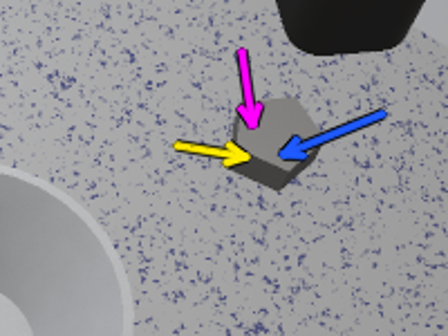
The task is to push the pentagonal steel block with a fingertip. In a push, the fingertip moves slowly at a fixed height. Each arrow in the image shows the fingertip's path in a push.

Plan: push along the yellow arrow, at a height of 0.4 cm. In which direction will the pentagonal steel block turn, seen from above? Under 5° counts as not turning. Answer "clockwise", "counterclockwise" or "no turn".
counterclockwise

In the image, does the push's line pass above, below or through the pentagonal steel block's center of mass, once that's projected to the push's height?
Below it

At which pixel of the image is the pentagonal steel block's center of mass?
(272, 141)

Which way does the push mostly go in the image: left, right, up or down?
right

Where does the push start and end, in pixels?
From (177, 145) to (245, 157)
